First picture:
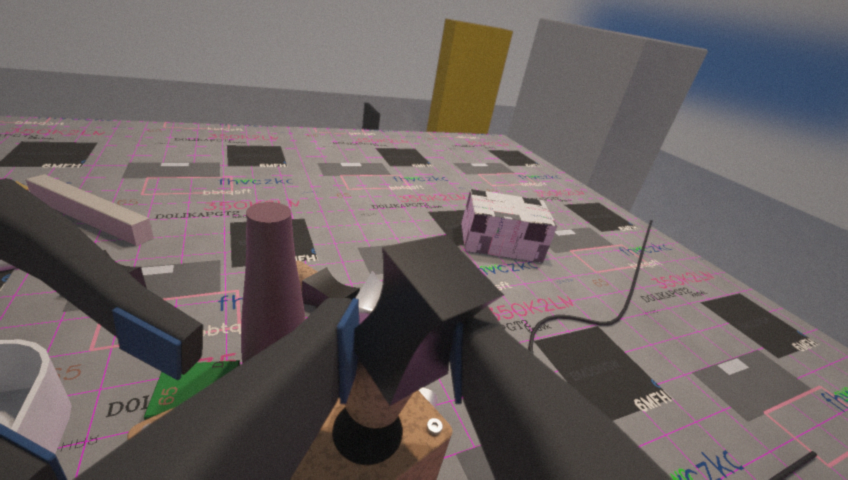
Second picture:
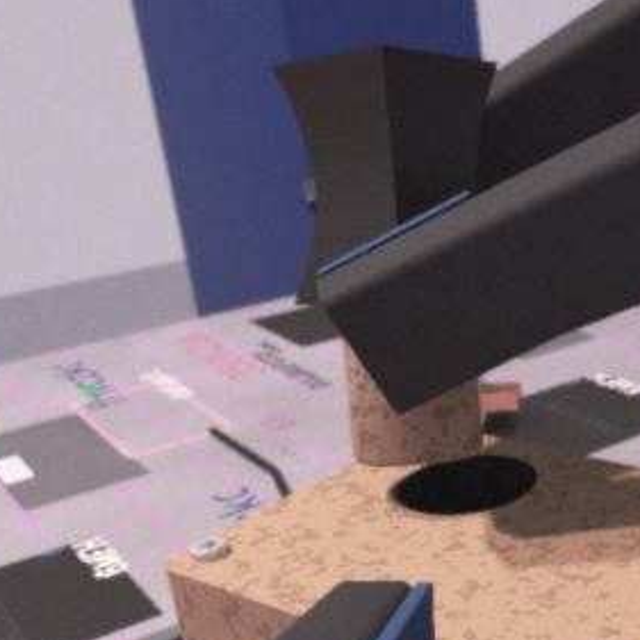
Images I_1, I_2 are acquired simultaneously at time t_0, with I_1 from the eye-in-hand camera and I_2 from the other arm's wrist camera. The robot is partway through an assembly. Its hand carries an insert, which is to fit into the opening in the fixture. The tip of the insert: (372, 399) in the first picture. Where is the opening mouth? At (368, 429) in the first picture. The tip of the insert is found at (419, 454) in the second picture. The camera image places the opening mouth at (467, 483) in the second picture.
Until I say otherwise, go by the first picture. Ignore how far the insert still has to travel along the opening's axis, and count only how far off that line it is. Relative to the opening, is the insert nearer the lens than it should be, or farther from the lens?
Farther

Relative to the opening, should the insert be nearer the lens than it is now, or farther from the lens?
Nearer

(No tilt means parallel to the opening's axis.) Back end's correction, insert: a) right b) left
b

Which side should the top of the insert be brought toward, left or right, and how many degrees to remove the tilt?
Left, 12.6°

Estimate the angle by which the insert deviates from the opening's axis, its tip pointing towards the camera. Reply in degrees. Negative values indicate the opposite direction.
-4.0

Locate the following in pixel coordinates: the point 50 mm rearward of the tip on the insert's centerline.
(429, 297)

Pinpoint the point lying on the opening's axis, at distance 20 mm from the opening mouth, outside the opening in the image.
(374, 389)

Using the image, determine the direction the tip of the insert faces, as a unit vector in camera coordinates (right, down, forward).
[-0.37, 0.75, 0.54]

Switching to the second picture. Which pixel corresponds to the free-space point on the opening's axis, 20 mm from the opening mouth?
(451, 365)

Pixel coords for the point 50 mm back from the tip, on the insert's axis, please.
(392, 129)

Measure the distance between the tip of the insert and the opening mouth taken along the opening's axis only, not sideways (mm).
6 mm

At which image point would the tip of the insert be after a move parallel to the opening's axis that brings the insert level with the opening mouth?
(424, 490)

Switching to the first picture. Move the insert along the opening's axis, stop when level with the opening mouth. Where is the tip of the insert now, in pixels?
(370, 411)

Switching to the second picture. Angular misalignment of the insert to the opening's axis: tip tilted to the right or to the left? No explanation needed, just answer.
left

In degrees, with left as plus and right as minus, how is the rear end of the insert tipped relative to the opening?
-3.3°
